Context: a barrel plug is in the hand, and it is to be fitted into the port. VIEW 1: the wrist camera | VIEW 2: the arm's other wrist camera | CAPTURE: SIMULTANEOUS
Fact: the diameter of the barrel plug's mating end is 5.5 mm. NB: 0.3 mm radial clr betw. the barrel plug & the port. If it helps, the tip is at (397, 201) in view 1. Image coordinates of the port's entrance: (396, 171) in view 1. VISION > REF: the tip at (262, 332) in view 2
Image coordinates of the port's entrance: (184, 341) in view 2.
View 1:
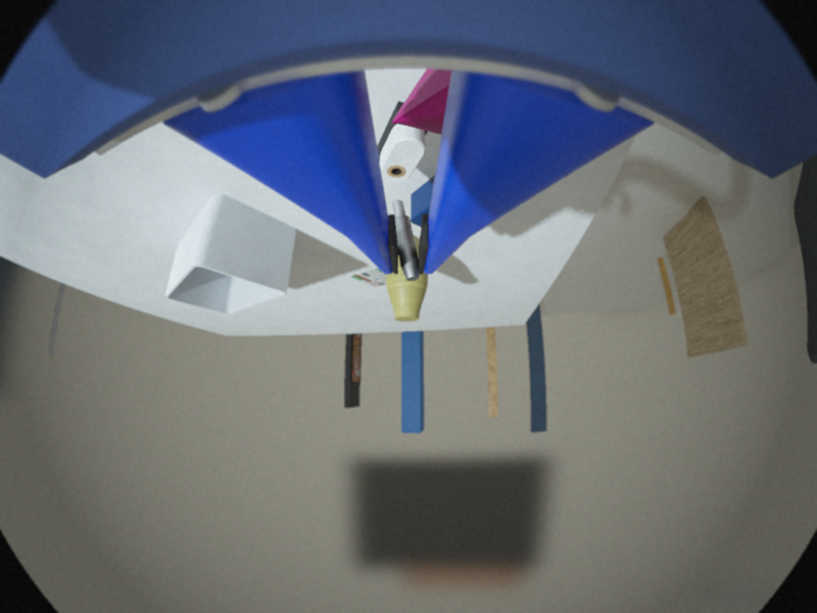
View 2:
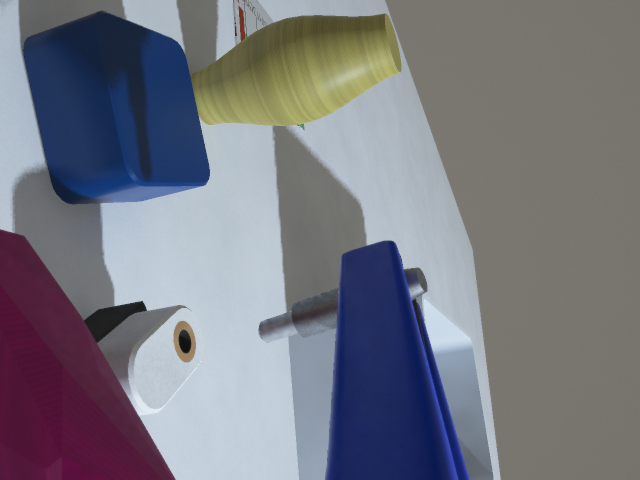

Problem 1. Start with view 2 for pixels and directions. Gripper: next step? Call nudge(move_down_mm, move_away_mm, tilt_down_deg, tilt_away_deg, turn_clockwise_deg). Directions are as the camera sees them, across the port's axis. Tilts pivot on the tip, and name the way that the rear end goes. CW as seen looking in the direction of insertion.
nudge(-1.0, 2.6, 8, 7, 0)
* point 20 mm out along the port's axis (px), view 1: (395, 200)
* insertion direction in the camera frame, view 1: [0.00, -0.96, 0.26]
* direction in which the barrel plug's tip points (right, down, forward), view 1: [-0.18, -0.95, 0.25]
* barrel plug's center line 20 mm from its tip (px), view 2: (334, 308)
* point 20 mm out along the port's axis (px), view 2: (255, 329)
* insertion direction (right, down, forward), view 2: [-0.93, 0.19, 0.32]
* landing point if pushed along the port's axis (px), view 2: (180, 346)
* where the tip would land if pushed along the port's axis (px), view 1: (398, 168)
